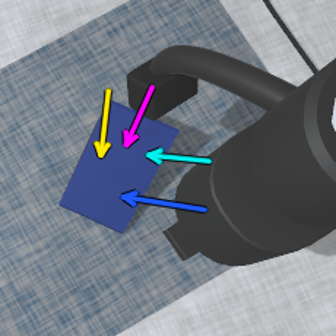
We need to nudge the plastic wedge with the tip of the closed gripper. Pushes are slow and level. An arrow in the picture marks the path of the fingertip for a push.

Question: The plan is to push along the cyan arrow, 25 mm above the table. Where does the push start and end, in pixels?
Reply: From [209, 161] to [148, 155]

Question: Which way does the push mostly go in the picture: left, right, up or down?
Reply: left

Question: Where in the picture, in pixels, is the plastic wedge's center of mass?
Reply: [119, 159]

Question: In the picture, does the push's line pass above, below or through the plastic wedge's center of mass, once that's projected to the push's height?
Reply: Through it

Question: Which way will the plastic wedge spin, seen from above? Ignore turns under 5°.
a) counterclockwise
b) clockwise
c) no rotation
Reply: c
